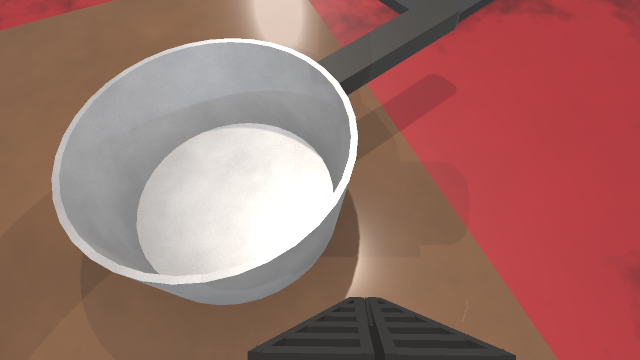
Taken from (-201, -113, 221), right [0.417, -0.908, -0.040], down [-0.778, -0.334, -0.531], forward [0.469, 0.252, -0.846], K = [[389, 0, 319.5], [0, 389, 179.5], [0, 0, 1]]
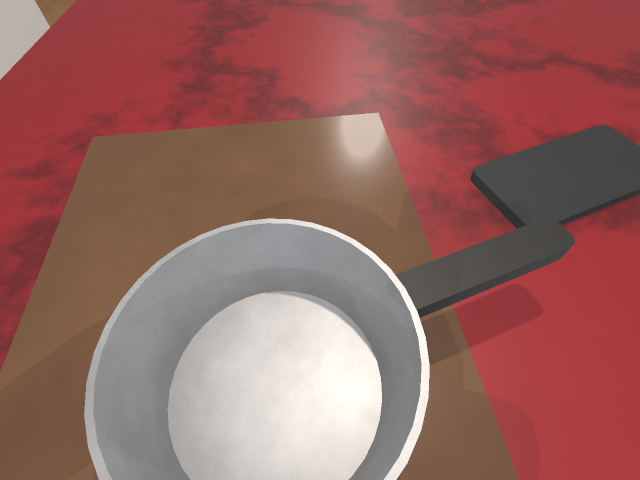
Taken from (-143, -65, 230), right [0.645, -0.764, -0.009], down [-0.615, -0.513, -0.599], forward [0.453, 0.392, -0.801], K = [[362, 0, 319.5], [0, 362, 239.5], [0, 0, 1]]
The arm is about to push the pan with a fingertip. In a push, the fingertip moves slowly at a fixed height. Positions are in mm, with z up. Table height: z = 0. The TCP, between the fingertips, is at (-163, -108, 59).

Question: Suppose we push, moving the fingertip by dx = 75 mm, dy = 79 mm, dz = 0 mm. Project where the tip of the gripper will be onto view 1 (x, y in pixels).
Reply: (278, 127)

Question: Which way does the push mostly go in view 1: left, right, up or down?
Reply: up

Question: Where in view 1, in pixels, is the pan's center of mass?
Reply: (236, 175)

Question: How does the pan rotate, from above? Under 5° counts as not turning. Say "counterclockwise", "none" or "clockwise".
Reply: counterclockwise
